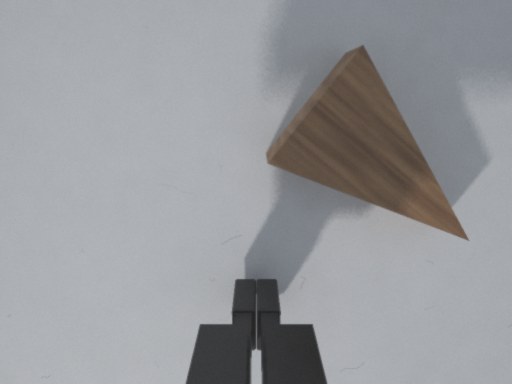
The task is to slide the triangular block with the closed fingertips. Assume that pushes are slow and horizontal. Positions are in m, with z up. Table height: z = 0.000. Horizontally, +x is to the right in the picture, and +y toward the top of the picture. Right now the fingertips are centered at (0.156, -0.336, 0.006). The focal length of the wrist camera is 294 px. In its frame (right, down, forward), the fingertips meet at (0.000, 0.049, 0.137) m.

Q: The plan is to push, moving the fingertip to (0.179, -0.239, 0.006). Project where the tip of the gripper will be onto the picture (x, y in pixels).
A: (319, 73)

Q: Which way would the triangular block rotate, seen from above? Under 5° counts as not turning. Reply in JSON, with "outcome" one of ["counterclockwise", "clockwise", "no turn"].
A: {"outcome": "clockwise"}
